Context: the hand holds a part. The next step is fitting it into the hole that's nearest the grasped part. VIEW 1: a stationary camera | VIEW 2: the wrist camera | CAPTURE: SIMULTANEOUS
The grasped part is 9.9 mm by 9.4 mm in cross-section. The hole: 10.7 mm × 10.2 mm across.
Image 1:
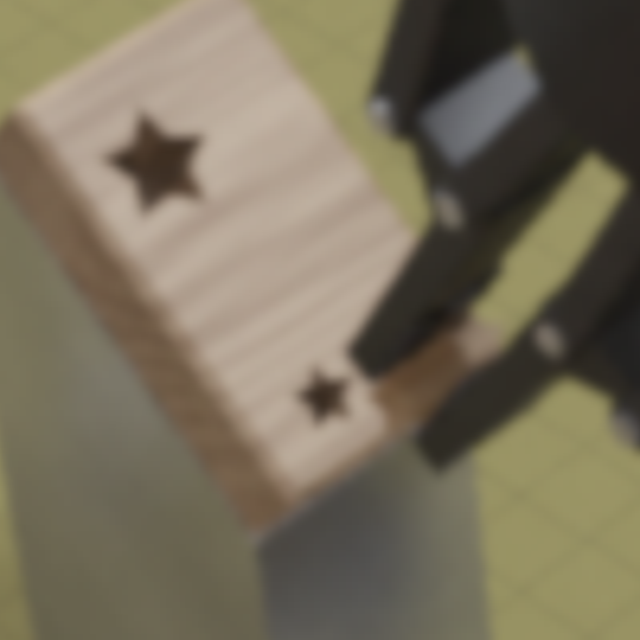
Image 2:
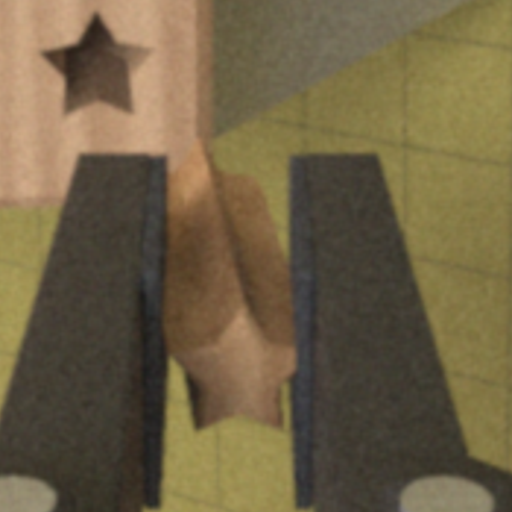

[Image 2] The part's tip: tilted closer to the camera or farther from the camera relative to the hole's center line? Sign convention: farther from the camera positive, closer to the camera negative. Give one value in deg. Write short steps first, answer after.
If it were straight, the part would be seen about 23° from end-on
It's seen about 23° from end-on
Its rear end leans 23 - 23 = 0°
=> 0

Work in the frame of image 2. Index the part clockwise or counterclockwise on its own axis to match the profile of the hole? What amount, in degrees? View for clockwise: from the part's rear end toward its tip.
2 degrees counterclockwise

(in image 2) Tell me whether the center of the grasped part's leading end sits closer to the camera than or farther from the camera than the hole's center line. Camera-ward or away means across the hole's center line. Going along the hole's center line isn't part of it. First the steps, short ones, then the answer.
Image 2: tip at (196, 195), hole at (97, 68)
Image 1: tip at (395, 401), hole at (325, 397)
Let g be the gap along the axis, d the offset away from image 2's camera, and s the offset to the right in image 2
s ≈ 6.9 mm
In image 2 it looks 10.8 mm out along the axis: 0.32 g + 0.94 d - 0.05 s = 10.8
In image 1 it looks 7.3 mm out along the axis: 0.44 g - 0.9 d + 0.03 s = 7.3
Solving: g = 23.8 mm, d = 3.8 mm
=> farther

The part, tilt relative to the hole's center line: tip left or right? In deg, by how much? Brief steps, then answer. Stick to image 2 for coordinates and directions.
Tip at (196, 195)
30 mm back along its center line: (238, 364)
If it were straight, that would be at (229, 363)
The difference has a component of 9.7 px right
At about 14.79 px/mm, that's 9.7 / 14.79 = 0.7 mm
Its rear end leans asin(0.7 / 30) = 1° that way, so its tip points left
=> 1 degree left
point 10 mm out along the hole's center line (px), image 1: (348, 377)
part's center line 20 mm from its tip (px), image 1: (447, 363)
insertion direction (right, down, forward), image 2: [-0.09, -0.32, 0.94]
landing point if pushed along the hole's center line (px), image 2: (177, 96)
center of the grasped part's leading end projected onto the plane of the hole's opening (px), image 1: (339, 447)
